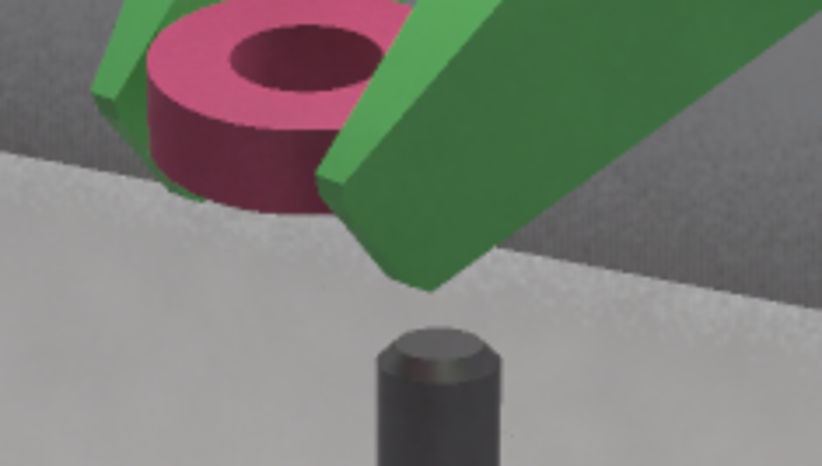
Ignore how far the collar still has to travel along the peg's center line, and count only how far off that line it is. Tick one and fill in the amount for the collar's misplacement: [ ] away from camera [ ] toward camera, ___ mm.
Toward camera, 5 mm
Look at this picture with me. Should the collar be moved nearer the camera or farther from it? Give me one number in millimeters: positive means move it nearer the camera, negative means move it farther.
-5 mm
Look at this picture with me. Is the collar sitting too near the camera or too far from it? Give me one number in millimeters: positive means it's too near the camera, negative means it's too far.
+5 mm
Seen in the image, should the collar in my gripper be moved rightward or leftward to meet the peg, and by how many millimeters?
Rightward, 14 mm
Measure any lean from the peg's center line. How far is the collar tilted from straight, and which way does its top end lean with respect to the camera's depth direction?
9 degrees, top end toward the camera
